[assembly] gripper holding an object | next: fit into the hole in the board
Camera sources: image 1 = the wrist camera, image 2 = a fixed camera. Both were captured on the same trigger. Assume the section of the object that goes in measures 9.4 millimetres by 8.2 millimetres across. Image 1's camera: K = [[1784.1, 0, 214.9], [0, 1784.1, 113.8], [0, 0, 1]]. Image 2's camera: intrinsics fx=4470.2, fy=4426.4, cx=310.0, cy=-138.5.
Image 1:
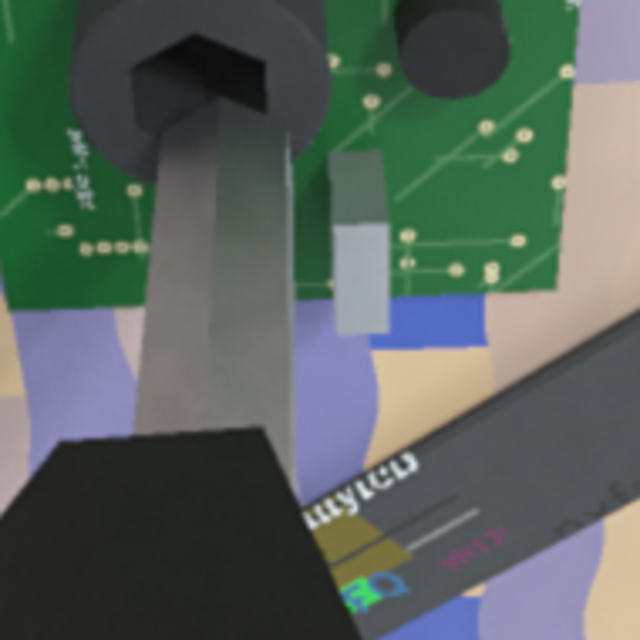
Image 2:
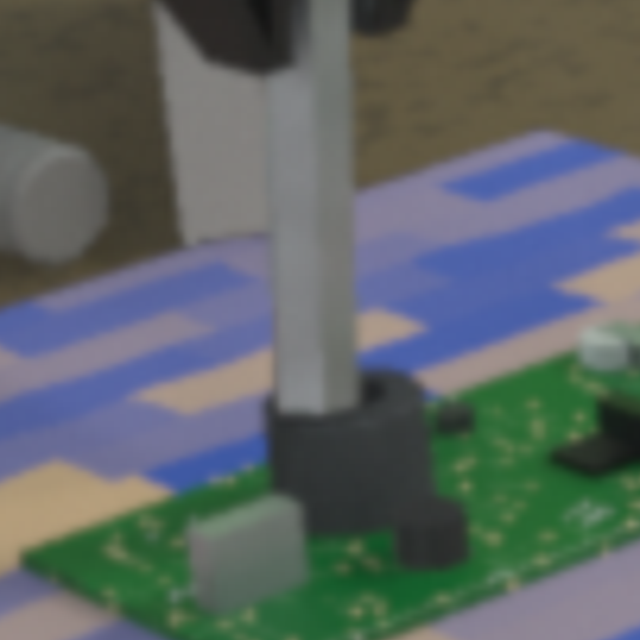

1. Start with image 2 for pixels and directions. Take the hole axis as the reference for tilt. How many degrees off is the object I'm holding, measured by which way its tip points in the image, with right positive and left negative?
-4.5°
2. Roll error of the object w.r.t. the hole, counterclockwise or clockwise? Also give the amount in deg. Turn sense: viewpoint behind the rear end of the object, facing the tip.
2.8 degrees counterclockwise
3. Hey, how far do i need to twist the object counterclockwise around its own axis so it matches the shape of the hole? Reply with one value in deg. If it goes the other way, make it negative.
-2.8
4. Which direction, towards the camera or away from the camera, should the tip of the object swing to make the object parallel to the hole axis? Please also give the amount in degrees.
4.3 degrees away
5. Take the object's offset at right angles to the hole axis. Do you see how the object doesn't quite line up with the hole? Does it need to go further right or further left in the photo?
It needs to go further right.
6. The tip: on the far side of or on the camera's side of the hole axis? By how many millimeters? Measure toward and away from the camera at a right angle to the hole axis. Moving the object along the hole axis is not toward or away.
3.8 mm to the camera's side
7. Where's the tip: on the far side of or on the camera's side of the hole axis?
camera's side
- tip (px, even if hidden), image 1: (228, 153)
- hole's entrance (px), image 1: (199, 95)
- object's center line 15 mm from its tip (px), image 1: (222, 289)
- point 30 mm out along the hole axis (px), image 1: (193, 442)
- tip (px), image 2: (316, 405)
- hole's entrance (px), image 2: (343, 395)
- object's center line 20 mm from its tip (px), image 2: (311, 218)
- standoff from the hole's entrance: 0.6 mm
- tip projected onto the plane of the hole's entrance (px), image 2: (317, 411)
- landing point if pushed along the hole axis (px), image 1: (228, 147)
